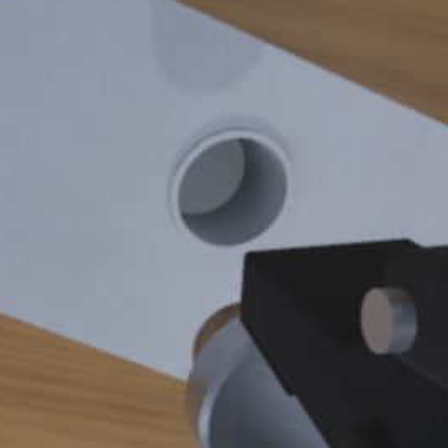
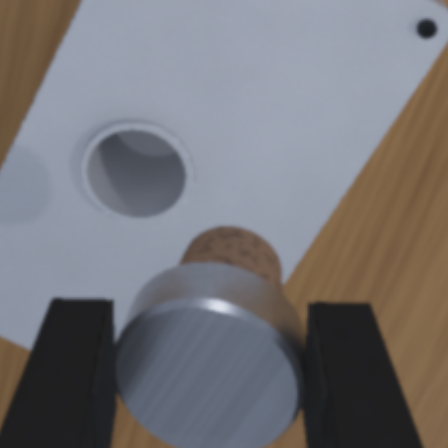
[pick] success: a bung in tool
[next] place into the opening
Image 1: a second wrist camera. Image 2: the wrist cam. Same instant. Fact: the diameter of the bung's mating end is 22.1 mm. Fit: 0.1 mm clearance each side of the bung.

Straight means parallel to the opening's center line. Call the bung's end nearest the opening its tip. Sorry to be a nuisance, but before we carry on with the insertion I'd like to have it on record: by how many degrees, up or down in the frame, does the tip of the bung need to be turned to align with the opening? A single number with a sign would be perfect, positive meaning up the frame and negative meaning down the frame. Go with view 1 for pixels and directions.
+5°

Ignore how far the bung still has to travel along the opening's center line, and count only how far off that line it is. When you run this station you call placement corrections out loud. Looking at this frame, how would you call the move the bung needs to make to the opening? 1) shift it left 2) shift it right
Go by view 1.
2

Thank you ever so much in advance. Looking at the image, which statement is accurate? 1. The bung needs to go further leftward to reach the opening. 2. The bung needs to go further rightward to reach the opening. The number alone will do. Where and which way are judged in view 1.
2

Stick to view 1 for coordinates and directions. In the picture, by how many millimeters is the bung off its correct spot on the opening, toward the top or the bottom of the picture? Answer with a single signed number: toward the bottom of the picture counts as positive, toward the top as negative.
+23 mm

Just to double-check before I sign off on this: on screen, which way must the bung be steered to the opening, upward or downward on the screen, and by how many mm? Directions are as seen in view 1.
Upward, 23 mm

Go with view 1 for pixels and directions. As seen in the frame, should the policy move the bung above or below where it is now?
Above
